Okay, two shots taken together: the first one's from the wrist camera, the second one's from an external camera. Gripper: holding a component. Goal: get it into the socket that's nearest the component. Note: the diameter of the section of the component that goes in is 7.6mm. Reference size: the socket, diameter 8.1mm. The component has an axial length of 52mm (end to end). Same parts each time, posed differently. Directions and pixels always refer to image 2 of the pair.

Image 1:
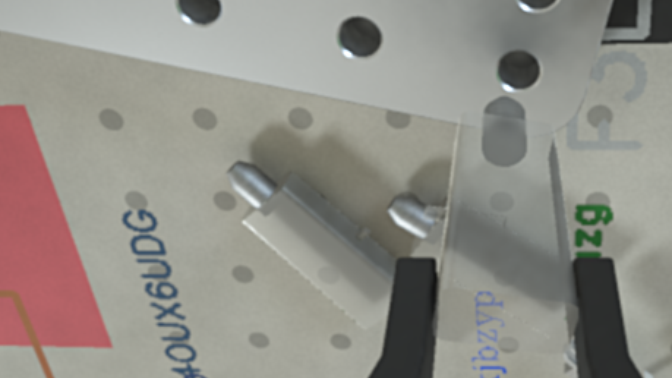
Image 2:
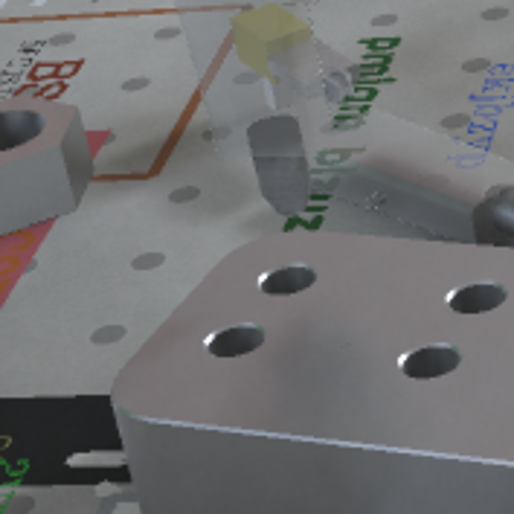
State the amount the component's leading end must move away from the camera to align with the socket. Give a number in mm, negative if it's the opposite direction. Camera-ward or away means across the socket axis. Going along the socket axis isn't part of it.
-1.2

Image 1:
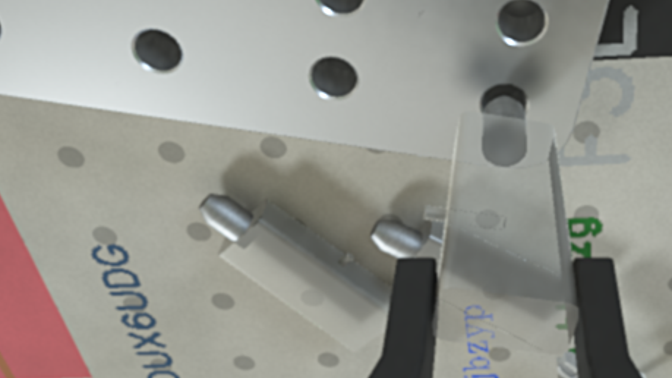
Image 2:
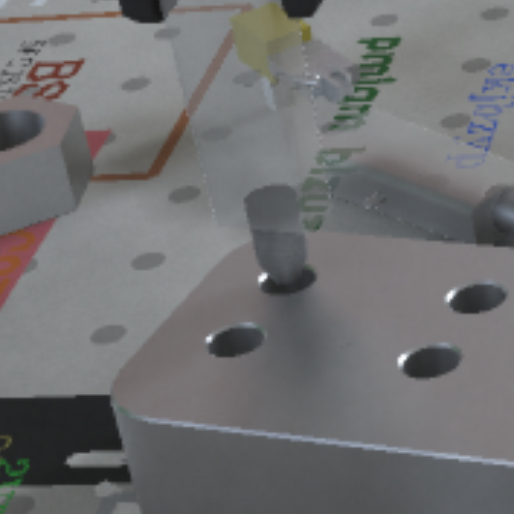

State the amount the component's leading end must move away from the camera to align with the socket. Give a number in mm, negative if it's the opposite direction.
0.0
